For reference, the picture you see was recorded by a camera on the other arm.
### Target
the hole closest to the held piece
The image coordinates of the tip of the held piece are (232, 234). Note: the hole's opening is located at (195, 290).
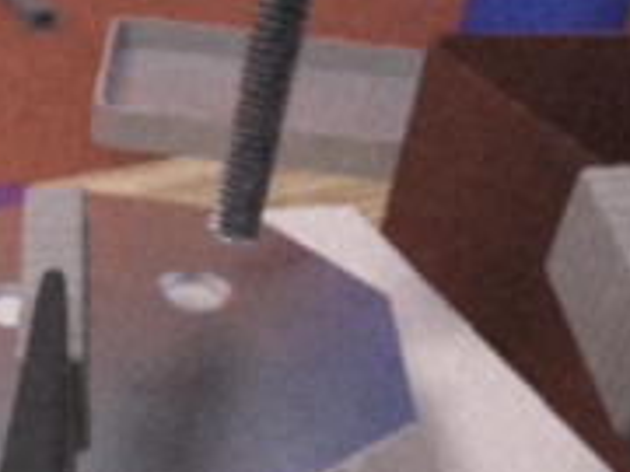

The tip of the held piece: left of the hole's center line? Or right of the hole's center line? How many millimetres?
4.0 mm right

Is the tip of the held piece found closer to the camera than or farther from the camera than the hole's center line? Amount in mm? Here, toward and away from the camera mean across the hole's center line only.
2.8 mm farther

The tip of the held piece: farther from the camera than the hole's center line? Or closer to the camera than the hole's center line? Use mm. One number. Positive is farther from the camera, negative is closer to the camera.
2.8

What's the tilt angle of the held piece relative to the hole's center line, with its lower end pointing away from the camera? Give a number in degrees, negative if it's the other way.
-6

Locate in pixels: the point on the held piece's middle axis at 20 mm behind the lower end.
(260, 106)

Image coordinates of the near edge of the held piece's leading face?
(231, 244)

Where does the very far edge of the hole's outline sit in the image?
(198, 276)

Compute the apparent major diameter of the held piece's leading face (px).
51

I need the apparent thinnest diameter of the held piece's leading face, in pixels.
19

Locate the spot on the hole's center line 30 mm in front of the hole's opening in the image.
(225, 107)

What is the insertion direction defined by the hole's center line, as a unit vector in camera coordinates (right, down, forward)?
[-0.09, 0.85, 0.51]

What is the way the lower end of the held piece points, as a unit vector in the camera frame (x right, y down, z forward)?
[-0.14, 0.90, 0.42]

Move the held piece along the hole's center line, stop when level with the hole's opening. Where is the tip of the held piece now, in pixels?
(223, 285)

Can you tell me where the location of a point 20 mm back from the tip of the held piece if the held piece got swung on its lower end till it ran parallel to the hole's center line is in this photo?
(255, 110)
